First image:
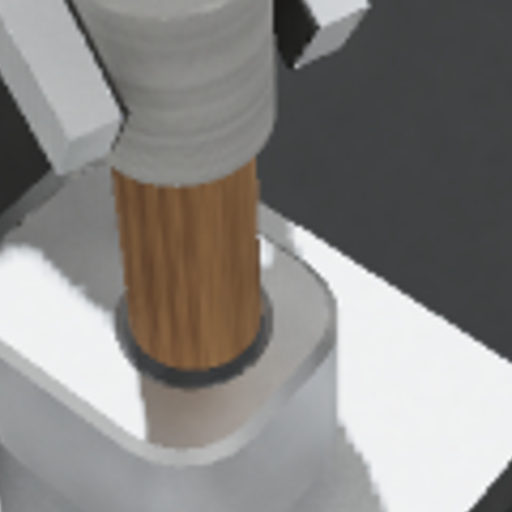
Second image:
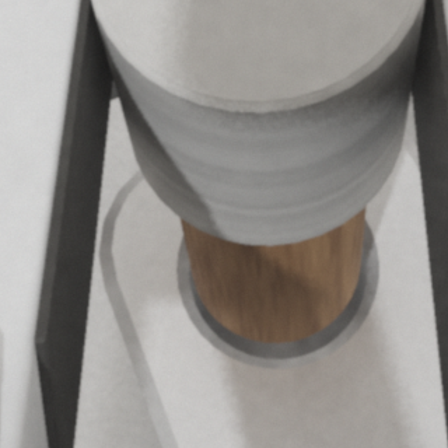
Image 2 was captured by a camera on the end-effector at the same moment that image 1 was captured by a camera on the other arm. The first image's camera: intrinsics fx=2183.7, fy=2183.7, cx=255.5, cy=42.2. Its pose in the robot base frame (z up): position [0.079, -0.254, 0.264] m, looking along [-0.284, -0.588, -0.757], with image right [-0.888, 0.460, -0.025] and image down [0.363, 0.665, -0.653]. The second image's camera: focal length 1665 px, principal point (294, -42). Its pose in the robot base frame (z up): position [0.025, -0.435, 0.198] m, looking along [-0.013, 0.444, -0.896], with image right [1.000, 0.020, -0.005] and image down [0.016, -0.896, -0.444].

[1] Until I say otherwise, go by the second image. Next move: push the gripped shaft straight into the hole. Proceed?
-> Yes. It's lined up and straight, so guide it straight in.
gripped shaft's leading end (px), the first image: (195, 313)
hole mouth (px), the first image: (193, 320)
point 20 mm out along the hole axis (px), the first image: (185, 223)
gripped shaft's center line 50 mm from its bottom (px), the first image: (174, 42)
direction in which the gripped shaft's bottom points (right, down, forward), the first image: [0.02, 0.65, 0.76]
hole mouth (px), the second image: (278, 266)
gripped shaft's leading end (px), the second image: (275, 259)
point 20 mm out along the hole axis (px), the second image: (274, 201)
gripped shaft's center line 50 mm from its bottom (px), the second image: (263, 51)
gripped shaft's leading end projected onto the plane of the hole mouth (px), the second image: (276, 264)
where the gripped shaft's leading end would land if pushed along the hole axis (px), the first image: (195, 321)
